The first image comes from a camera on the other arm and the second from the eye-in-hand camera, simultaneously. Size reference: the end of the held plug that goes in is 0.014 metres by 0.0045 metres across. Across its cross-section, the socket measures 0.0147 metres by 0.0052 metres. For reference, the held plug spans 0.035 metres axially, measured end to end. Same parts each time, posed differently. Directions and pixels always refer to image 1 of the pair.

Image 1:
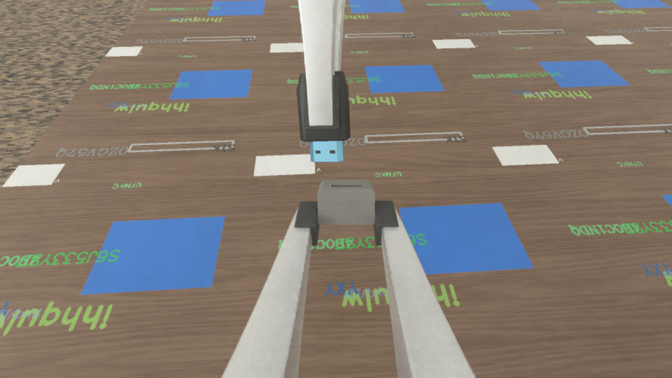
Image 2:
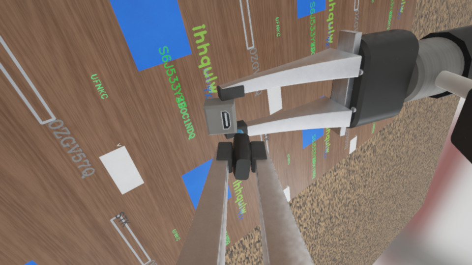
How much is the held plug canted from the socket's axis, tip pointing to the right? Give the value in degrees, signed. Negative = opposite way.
+2
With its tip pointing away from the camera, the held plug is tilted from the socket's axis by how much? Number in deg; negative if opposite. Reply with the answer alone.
+3
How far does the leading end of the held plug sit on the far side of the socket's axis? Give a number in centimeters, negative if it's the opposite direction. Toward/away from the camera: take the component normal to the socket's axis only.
-0.91
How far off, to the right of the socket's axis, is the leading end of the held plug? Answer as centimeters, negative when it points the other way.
-0.86
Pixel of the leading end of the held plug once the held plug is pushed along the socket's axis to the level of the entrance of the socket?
[327, 191]
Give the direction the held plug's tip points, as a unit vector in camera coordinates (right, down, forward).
[0.05, 0.96, 0.27]

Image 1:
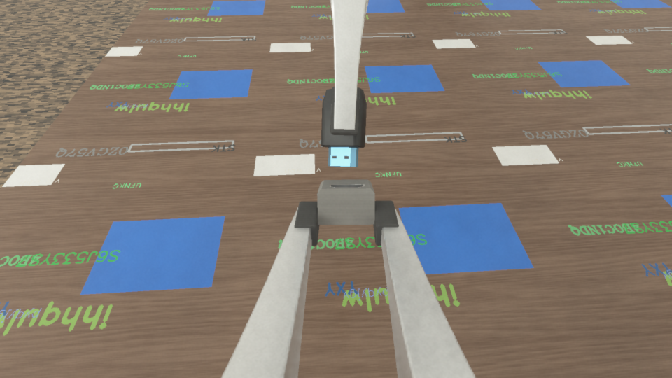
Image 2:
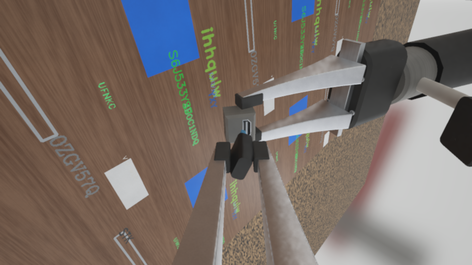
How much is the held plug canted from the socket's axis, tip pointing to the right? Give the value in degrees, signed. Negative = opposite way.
-3
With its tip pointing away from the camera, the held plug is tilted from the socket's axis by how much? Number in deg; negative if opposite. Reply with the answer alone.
-10
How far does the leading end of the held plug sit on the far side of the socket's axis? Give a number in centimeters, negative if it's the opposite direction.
+0.61
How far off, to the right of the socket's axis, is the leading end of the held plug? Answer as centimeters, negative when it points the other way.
-0.22
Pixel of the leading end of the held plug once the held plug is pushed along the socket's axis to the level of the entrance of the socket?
[342, 183]
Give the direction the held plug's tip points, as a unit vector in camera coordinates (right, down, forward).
[-0.04, 1.00, 0.07]

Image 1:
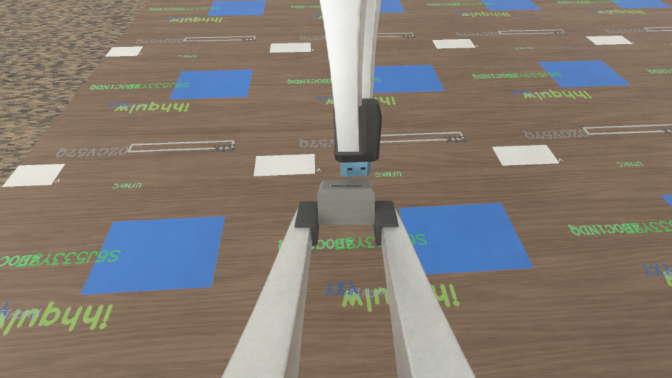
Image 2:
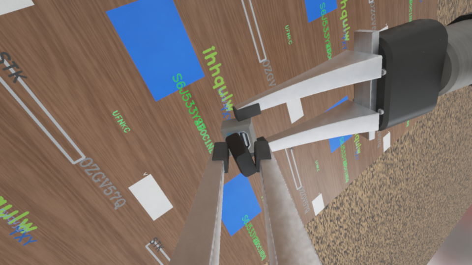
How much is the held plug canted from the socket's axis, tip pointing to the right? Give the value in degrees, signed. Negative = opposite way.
-2
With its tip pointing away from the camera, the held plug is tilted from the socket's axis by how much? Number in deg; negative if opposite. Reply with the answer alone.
+18
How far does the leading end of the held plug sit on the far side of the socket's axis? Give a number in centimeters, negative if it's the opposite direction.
+0.82
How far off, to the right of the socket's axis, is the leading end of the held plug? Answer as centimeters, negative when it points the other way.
+0.39
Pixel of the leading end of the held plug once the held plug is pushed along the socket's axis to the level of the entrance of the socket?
[355, 182]
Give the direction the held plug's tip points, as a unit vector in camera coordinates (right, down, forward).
[-0.01, 0.85, 0.52]

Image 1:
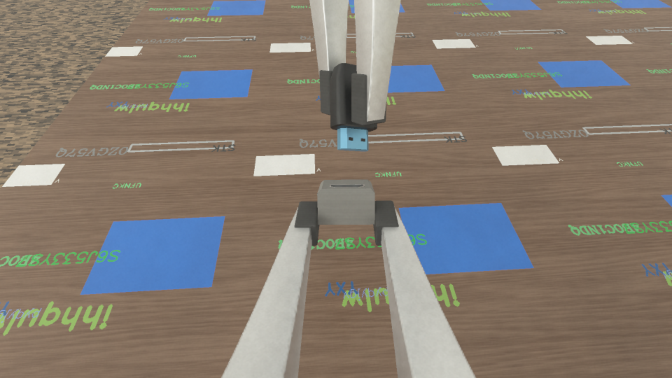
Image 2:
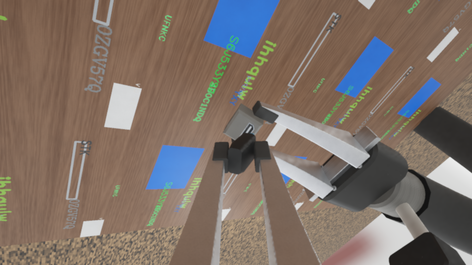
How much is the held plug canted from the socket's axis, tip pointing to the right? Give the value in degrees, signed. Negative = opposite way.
0
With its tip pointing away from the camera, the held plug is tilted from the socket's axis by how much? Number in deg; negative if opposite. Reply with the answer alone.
-15
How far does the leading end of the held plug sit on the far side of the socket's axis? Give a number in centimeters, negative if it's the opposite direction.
-0.46
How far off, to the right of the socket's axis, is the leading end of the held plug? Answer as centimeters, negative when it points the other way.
+0.32
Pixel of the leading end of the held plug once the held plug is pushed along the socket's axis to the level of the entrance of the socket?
[354, 188]
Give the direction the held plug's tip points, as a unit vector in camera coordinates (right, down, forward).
[0.01, 1.00, -0.02]

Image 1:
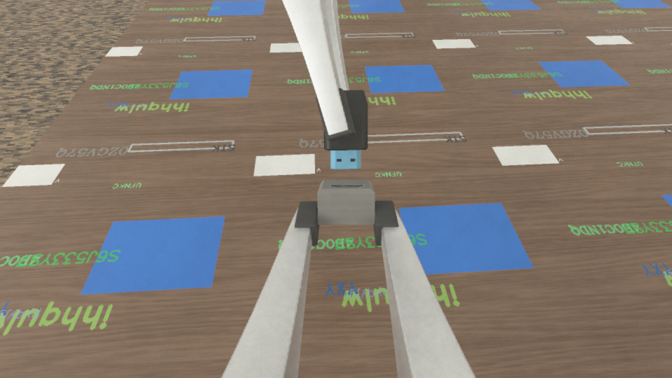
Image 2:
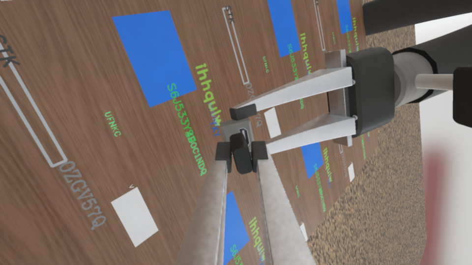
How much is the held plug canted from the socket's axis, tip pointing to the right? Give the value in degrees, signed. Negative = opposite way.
0
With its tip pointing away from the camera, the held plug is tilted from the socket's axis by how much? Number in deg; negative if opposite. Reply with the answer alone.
-3
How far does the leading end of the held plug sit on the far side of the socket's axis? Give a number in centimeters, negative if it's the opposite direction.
+0.63
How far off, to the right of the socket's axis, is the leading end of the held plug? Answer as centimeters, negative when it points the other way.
-0.05
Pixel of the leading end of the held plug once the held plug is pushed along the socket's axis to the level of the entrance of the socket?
[346, 183]
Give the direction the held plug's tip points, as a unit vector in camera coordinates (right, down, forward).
[0.01, 0.98, 0.18]
